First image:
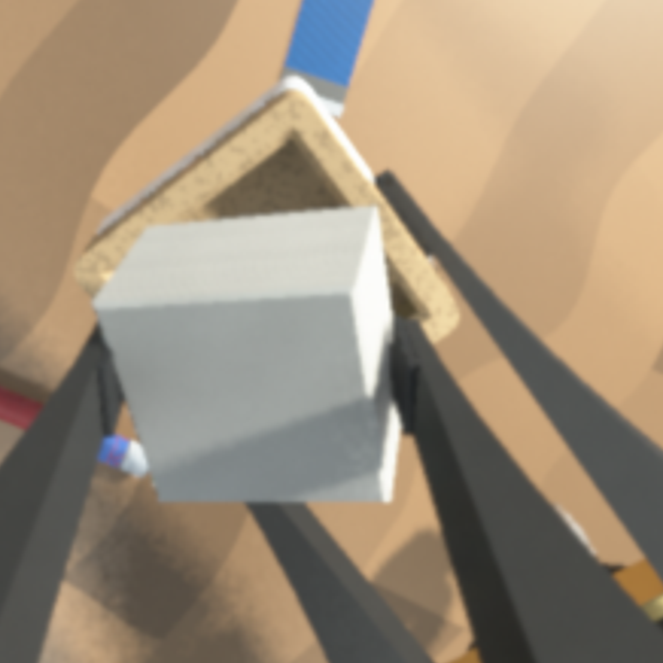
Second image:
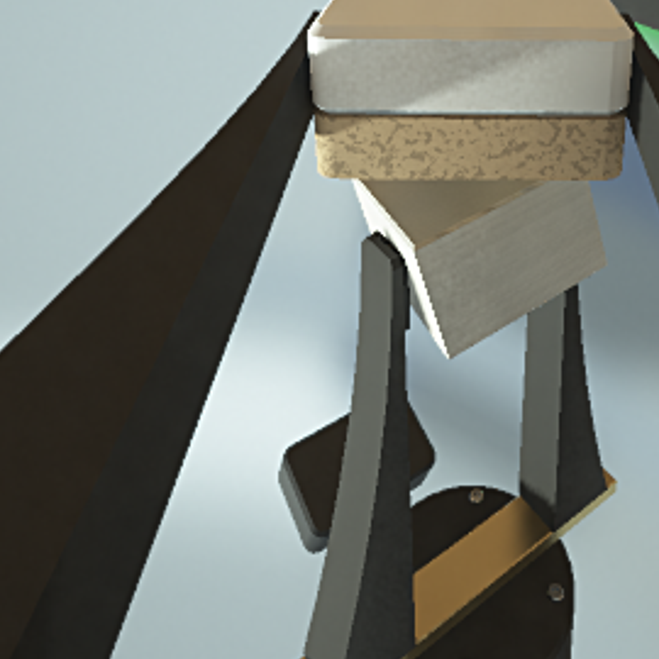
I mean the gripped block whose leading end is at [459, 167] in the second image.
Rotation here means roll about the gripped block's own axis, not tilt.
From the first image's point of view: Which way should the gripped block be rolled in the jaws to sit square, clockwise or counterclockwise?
Clockwise

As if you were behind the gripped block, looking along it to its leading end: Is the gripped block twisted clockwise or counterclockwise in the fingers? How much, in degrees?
Counterclockwise, 11°

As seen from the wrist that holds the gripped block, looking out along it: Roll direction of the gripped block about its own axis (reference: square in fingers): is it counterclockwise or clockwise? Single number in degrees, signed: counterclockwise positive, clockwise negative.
11

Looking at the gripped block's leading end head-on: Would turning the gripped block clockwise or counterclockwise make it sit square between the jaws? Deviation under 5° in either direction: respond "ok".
Counterclockwise
